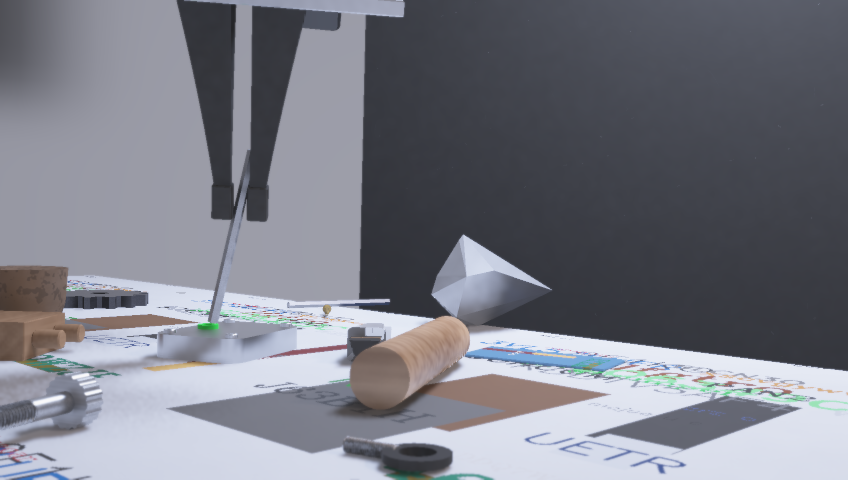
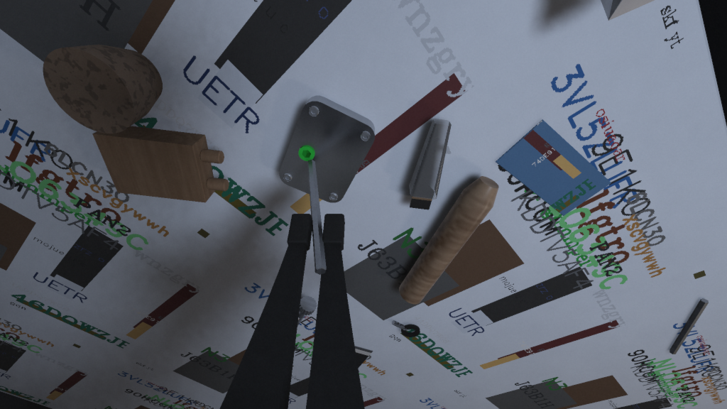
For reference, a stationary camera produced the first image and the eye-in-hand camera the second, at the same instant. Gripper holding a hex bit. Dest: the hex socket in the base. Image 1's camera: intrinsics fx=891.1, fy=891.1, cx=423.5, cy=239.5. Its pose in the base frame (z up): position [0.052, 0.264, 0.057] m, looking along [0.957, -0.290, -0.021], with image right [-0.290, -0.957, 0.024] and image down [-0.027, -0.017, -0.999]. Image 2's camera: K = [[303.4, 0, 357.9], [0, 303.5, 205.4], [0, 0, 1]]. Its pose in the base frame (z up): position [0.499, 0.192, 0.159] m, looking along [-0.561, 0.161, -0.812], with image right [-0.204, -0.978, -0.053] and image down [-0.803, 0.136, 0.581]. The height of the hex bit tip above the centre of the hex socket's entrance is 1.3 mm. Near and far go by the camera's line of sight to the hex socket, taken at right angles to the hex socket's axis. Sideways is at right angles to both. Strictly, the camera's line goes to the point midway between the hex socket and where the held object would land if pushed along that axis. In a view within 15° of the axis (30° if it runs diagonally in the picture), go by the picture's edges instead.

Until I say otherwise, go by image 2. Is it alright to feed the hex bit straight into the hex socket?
Not yet. Swing the hex bit's rear end 14 degrees left, pivoting on its tip. Twist it 10 degrees clockwise, as seen from its rear end. Move the hex bit 0.004 m left and 0.003 m closer to the camera. Then push it straight in.
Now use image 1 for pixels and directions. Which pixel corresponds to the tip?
(212, 322)
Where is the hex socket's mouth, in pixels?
(208, 324)
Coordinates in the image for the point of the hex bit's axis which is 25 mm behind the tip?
(226, 264)
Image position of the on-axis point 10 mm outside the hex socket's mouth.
(208, 300)
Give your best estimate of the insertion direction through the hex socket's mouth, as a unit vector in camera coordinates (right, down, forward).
[-0.02, 1.00, 0.02]
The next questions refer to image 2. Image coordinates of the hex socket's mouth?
(306, 153)
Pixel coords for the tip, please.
(311, 162)
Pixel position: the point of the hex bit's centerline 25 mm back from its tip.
(313, 190)
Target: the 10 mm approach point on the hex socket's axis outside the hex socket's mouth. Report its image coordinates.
(302, 162)
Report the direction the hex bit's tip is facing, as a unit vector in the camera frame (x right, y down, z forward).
[-0.16, -0.65, 0.74]
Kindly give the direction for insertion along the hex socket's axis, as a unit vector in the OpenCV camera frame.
[0.05, -0.58, 0.81]
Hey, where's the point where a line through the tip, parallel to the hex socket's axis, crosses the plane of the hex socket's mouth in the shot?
(311, 161)
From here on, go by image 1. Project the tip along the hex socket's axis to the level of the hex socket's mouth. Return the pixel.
(212, 325)
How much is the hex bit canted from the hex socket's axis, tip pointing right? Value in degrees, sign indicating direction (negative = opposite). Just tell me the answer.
-11
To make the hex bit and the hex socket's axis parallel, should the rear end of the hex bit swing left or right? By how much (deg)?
11 degrees left
